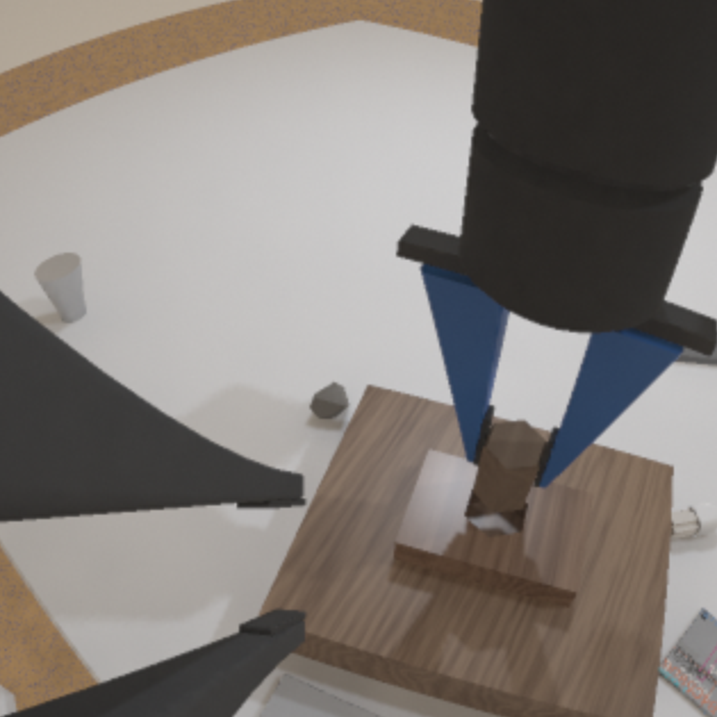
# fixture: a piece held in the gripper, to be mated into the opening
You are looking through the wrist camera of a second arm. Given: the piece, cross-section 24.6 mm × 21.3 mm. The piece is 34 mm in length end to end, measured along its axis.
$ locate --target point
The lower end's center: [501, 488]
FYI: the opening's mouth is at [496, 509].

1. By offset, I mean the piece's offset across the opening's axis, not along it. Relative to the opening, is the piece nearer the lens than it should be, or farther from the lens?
Farther

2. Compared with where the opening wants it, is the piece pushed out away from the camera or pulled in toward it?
Pushed out

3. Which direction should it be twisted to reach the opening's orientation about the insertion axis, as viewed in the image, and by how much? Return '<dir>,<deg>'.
counterclockwise,5

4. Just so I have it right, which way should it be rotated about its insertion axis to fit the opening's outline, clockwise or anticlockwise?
Anticlockwise

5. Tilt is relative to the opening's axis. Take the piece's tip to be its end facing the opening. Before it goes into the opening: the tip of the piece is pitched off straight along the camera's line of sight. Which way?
Away from the lens

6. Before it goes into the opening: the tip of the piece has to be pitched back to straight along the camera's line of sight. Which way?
Toward the lens

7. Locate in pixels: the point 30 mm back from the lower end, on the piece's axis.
[514, 449]

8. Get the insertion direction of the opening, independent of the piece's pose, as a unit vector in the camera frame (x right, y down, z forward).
[-0.02, 0.60, 0.80]

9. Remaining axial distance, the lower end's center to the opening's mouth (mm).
8.2 mm

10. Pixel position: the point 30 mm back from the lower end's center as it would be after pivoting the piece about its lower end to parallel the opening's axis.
[515, 440]

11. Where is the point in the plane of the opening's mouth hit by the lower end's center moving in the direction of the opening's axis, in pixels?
[498, 500]
